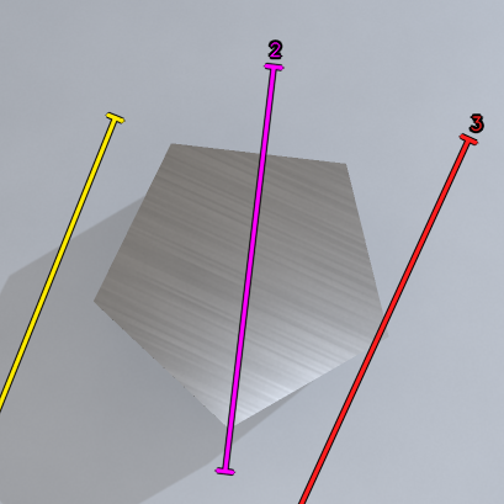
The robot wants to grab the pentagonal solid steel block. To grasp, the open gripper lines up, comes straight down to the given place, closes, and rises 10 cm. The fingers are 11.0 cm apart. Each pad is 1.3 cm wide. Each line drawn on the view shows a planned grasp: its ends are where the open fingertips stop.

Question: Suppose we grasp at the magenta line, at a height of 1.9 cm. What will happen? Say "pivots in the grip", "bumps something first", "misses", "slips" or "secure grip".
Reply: secure grip
